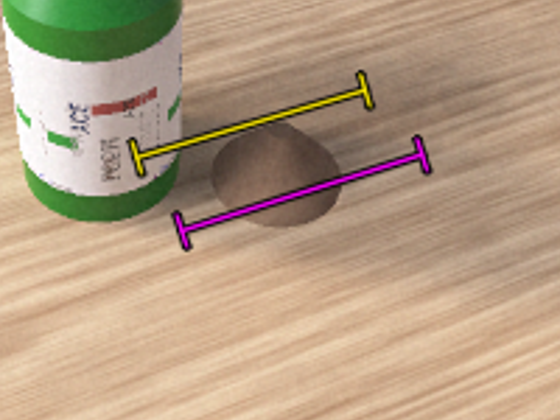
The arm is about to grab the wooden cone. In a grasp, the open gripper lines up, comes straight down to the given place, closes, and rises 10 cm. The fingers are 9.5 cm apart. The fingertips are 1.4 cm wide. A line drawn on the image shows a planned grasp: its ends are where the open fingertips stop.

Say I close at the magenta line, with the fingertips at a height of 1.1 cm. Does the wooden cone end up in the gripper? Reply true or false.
false
